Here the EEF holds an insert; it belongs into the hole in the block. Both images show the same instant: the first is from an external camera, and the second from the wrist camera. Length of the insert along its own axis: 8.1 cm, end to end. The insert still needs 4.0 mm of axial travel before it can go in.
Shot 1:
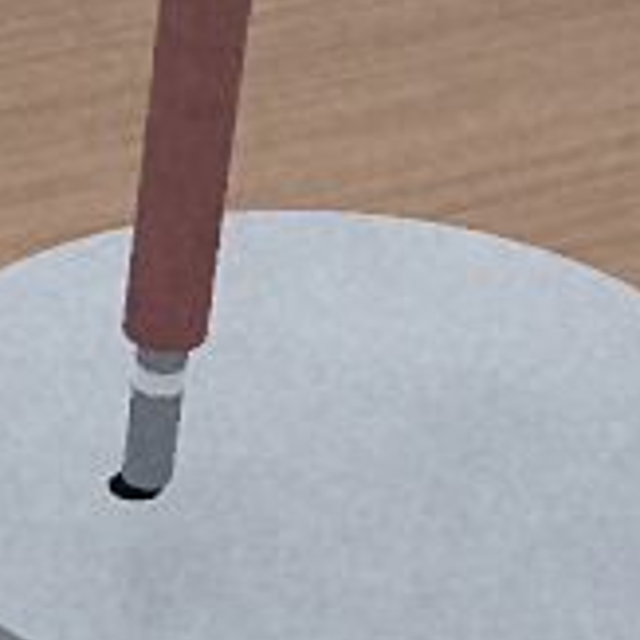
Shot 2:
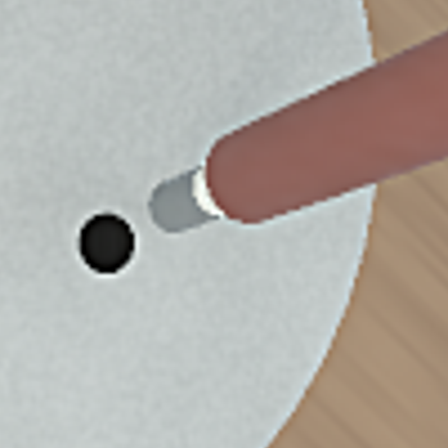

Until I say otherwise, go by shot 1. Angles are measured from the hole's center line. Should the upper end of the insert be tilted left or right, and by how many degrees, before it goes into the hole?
Left, 4 degrees
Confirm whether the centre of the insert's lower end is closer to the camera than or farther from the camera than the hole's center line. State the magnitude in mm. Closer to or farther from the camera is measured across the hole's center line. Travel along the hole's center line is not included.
5 mm closer
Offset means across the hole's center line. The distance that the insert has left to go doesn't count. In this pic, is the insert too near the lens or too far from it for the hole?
Too near
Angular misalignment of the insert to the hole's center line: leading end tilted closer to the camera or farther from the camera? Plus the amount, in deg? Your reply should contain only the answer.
1° farther
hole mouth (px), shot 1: (135, 485)
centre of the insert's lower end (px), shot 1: (147, 475)
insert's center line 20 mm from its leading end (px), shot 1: (173, 263)
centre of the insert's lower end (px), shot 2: (172, 206)
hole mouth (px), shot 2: (106, 243)
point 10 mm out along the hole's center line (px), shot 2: (156, 235)
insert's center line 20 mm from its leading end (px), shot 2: (286, 160)
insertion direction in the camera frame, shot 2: [-0.48, 0.20, 0.85]
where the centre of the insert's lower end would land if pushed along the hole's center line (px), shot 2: (153, 210)
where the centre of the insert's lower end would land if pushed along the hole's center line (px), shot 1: (145, 516)
